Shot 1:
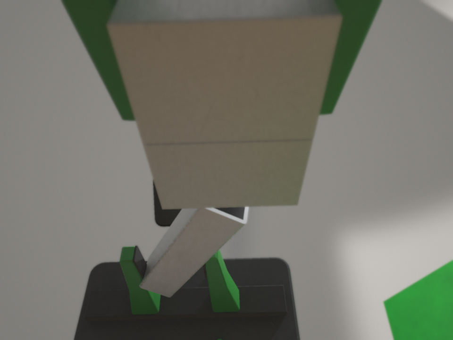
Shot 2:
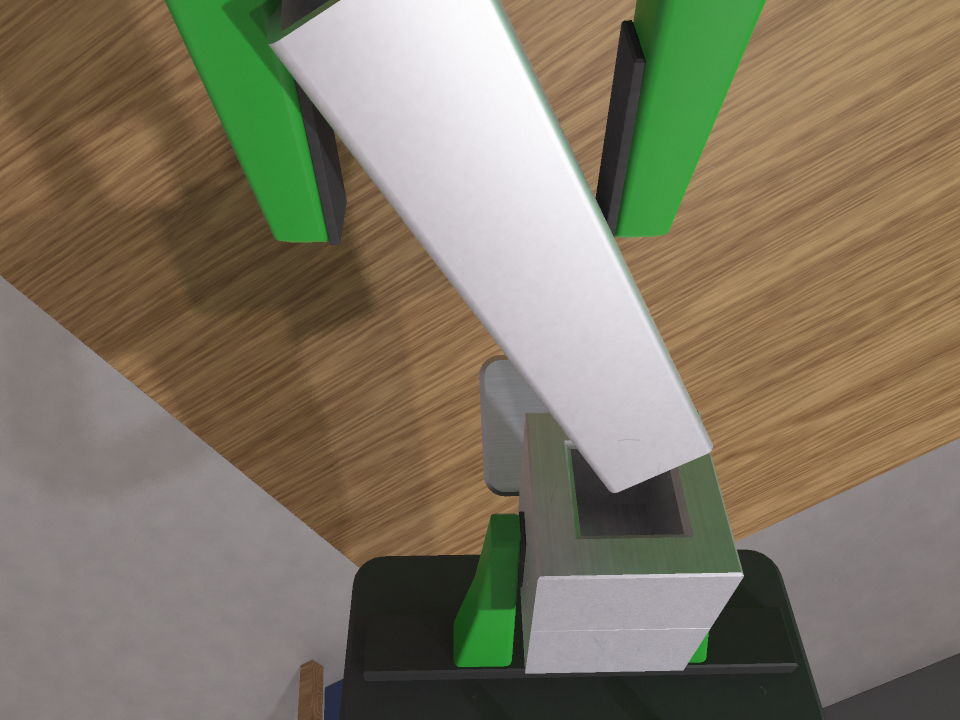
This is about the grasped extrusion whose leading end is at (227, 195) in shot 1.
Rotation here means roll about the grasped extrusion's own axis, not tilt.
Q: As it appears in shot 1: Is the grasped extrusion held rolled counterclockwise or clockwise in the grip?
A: clockwise
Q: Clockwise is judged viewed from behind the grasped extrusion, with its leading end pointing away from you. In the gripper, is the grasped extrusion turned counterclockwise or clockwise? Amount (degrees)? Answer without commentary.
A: 11 degrees counterclockwise
